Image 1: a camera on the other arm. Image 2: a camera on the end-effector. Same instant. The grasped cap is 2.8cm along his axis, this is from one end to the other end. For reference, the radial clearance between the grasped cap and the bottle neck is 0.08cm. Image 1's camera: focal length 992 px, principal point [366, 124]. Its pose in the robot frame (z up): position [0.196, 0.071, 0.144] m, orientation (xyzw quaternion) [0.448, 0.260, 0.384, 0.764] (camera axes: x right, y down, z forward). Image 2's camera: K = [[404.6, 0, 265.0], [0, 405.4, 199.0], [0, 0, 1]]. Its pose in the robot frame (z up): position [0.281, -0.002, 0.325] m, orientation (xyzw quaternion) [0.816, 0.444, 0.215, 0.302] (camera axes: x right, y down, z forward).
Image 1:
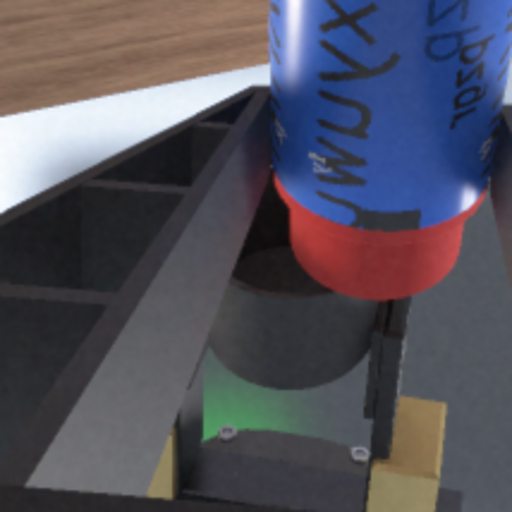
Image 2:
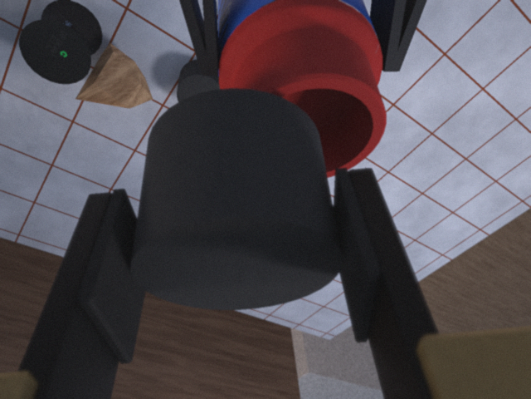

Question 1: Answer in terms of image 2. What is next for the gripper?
Move the grasped cap 16.8 mm right and 0.8 mm to the near side. Then push it straight on.
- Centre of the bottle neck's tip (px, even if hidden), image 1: [375, 236]
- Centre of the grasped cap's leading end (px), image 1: [292, 226]
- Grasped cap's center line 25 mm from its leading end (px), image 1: [291, 308]
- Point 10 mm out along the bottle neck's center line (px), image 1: [372, 271]
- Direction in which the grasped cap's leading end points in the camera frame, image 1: [0.06, -0.77, -0.64]
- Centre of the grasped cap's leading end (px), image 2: [235, 155]
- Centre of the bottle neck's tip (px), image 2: [310, 137]
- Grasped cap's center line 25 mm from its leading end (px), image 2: [238, 258]
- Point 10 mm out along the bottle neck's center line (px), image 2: [317, 173]
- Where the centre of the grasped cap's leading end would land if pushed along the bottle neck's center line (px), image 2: [235, 148]
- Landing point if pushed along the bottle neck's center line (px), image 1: [292, 220]

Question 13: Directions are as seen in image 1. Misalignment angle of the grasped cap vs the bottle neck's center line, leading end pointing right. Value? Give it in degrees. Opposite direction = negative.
0
